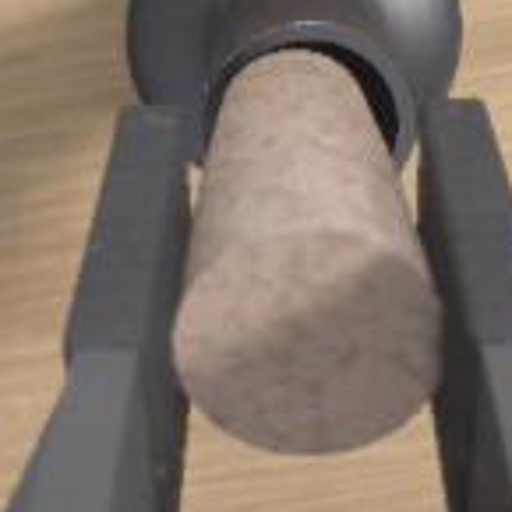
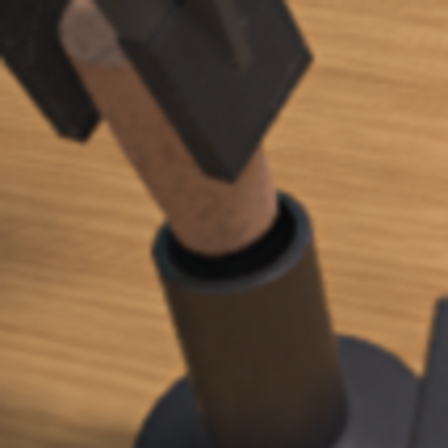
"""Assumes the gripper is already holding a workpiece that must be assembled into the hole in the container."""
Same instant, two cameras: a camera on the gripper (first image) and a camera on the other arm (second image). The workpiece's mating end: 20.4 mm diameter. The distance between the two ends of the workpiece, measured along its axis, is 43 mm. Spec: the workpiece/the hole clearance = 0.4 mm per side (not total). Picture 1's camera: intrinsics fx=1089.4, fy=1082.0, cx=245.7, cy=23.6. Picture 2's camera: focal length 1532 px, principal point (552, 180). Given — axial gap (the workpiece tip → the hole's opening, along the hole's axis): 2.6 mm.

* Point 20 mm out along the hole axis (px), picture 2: (206, 136)
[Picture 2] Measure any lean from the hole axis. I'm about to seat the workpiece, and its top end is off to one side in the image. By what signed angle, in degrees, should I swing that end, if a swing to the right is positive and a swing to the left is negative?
6.6°
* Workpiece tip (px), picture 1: (293, 117)
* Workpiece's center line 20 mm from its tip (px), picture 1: (299, 203)
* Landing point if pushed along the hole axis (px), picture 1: (292, 110)
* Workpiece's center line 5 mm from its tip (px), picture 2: (216, 191)
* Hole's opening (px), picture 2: (231, 235)
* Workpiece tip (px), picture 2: (225, 212)
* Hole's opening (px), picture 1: (309, 126)
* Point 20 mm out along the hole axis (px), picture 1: (319, 183)
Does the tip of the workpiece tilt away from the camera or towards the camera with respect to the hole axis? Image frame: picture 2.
Away
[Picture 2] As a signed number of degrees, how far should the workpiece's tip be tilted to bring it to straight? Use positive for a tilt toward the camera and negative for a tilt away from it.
+5.9°
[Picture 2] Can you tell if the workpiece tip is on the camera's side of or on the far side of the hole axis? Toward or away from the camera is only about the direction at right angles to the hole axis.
Far side
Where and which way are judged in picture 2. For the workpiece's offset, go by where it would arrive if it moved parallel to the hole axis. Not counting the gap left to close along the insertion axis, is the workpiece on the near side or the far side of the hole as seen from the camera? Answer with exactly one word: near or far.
far
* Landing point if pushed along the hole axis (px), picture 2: (228, 224)
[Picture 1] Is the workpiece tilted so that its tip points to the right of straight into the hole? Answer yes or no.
yes
